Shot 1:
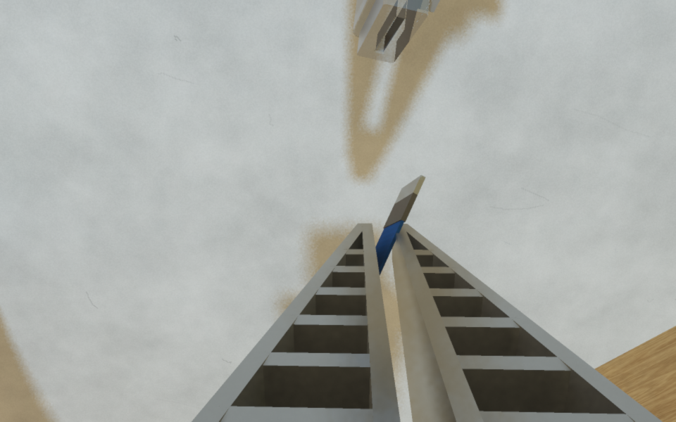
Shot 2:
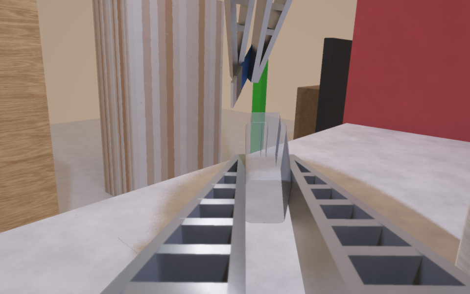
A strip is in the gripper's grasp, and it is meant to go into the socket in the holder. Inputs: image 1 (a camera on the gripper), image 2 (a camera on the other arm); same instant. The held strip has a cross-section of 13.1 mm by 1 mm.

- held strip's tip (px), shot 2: (231, 95)
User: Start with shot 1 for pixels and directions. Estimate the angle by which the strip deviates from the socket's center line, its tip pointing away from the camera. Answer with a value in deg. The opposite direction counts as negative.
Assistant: 5.7
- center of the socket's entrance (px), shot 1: (389, 36)
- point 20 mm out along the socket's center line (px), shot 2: (261, 90)
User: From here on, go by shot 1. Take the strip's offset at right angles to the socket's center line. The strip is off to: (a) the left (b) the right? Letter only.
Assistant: b
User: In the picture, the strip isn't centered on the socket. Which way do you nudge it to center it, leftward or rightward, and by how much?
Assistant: Leftward, 8 mm
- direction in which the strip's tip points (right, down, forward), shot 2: [-0.34, 0.75, -0.57]
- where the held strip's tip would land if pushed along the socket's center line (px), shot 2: (229, 151)
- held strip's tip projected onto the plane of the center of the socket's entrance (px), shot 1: (424, 66)
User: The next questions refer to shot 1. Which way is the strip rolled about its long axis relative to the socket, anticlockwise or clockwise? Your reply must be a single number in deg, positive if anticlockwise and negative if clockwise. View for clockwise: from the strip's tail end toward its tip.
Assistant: 2.2
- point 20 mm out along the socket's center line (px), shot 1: (378, 133)
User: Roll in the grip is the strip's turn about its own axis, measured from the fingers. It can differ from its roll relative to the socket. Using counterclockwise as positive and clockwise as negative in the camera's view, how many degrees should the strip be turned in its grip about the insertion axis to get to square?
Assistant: +12.6°
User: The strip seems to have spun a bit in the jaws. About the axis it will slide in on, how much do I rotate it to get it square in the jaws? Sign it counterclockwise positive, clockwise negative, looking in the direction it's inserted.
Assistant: 12.6°
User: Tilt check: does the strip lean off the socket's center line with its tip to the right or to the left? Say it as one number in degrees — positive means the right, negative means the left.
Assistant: 18.0
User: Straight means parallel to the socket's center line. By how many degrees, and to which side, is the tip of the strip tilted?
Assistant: 18.0° to the right
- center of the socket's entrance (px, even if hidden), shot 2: (263, 135)
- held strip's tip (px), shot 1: (413, 183)
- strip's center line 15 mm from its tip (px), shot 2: (244, 71)
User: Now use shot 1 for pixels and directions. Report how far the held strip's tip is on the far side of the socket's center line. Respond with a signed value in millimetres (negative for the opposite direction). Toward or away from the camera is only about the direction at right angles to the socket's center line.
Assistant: 11
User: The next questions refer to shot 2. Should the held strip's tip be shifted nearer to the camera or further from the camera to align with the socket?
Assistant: nearer
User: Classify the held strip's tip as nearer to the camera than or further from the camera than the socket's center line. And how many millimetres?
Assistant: 8 mm further
